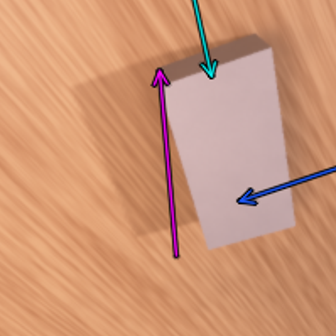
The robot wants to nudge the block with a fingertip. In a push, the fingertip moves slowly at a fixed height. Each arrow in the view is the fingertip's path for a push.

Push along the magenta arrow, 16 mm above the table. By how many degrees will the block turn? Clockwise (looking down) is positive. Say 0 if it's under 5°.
9
